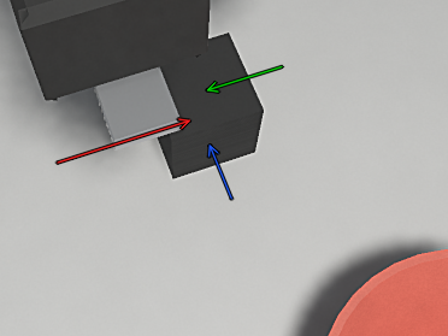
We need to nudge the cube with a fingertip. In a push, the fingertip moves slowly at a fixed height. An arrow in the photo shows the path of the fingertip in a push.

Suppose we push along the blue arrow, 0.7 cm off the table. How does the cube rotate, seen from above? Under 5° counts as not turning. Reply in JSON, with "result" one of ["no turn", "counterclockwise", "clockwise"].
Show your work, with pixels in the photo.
The push goes from [231, 198] to [209, 145].
In the photo, it goes mostly up.
The center of mass is at [200, 107]. Projected to the push's height, it's at [199, 122].
The push's line passes through the center of mass.
Pushing up, through the center of mass, slides it with almost no turn.
Answer: {"result": "no turn"}
